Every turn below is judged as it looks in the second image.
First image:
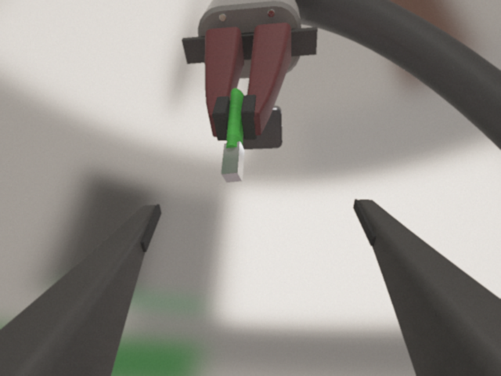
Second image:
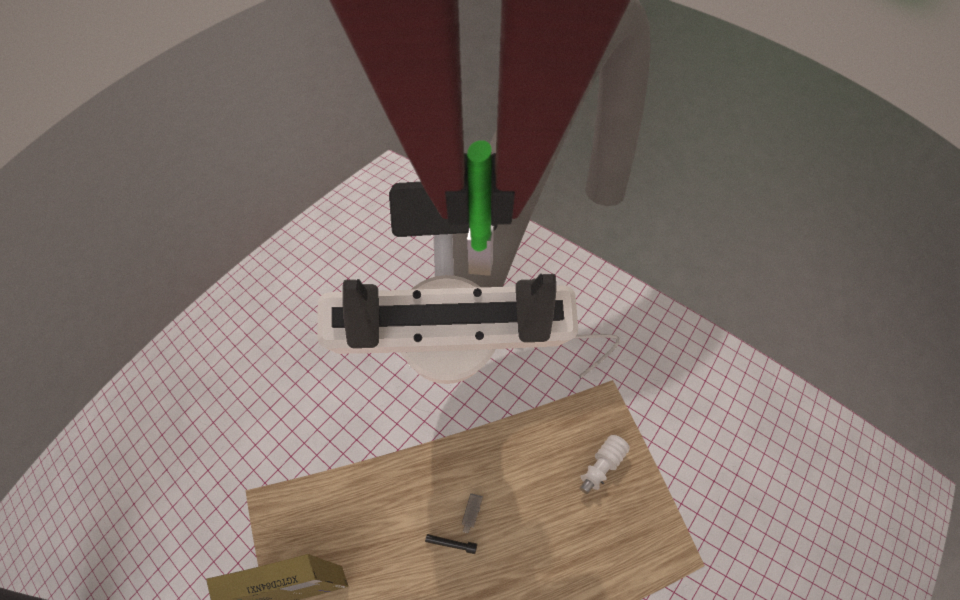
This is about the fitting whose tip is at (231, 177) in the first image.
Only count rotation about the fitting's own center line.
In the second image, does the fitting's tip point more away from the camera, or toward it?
Away

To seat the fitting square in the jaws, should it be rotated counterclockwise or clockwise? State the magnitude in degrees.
Counterclockwise, 8 deg
